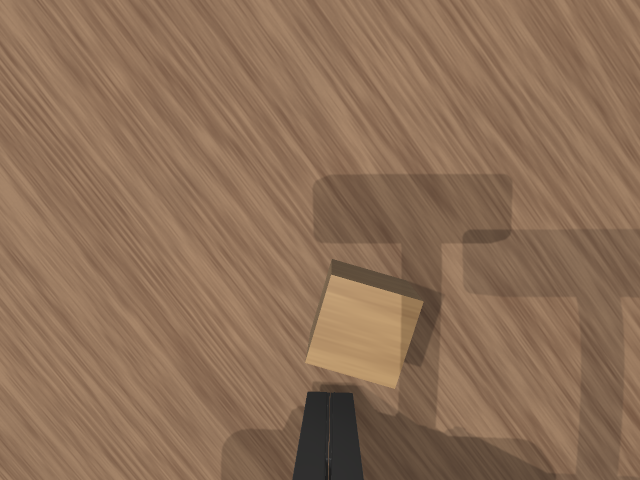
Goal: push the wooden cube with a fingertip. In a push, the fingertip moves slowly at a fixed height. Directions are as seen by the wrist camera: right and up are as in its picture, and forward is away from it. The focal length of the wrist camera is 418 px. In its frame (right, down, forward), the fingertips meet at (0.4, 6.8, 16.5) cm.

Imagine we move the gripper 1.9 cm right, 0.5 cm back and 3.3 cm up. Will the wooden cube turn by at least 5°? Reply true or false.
true

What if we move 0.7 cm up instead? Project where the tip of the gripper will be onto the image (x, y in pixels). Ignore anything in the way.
(329, 394)
